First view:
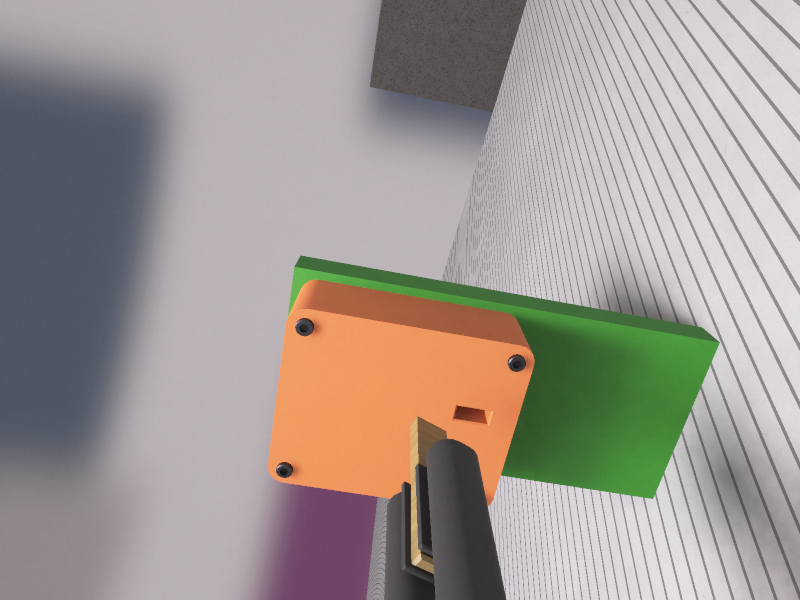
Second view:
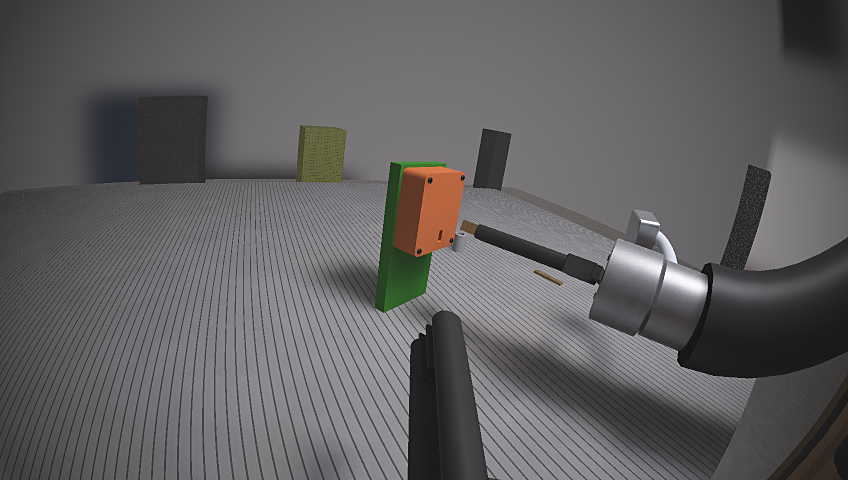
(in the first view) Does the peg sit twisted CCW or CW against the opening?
It sits twisted 21° CW.

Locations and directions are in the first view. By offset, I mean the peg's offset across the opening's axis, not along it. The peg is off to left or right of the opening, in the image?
Left

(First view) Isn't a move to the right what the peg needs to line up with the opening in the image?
Yes

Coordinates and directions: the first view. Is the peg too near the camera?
Yes

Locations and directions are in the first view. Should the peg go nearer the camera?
No

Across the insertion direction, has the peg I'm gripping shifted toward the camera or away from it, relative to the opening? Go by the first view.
It has shifted toward the camera.
